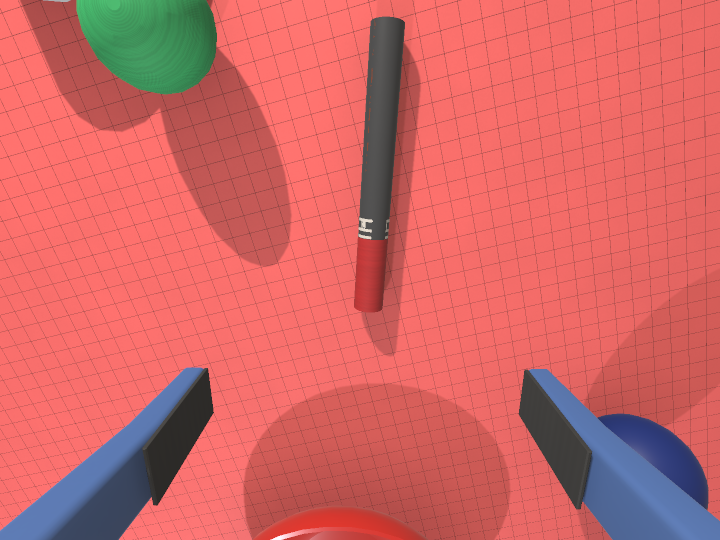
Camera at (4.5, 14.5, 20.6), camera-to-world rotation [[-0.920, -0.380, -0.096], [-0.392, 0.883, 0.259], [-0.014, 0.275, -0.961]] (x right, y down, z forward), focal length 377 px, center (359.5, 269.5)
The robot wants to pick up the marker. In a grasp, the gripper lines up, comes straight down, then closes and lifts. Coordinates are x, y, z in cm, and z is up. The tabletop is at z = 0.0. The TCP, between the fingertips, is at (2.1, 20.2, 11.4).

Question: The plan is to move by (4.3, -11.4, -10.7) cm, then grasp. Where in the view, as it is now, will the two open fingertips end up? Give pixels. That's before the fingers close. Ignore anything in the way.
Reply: (284, 30) and (471, 28)

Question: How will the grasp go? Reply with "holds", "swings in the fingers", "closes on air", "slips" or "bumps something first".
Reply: holds

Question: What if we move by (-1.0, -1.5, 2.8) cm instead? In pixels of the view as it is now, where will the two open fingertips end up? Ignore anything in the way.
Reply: (226, 432) and (661, 434)

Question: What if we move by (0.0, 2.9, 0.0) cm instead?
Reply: (183, 467) and (472, 470)

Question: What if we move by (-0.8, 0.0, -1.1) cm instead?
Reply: (250, 379) and (531, 381)

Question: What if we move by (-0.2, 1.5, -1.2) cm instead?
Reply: (218, 407) and (488, 409)

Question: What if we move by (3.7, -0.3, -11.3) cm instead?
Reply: (229, 245) and (384, 245)

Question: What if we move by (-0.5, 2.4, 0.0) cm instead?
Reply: (204, 460) and (495, 462)

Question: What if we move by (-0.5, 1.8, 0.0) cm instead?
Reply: (207, 445) and (503, 447)
